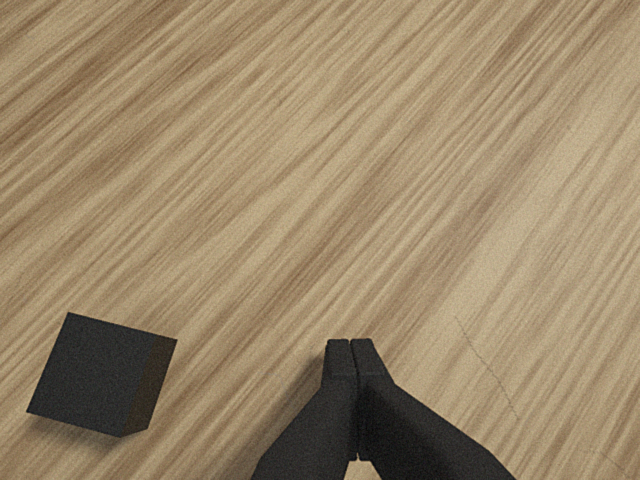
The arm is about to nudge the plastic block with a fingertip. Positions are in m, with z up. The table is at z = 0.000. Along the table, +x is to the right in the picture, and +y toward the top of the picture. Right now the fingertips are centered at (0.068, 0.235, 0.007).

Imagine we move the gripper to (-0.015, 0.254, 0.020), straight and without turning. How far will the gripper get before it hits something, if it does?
About 0.051 m

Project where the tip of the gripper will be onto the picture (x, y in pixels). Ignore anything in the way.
(67, 306)

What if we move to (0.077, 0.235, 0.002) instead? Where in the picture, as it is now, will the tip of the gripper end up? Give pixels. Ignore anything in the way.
(376, 375)
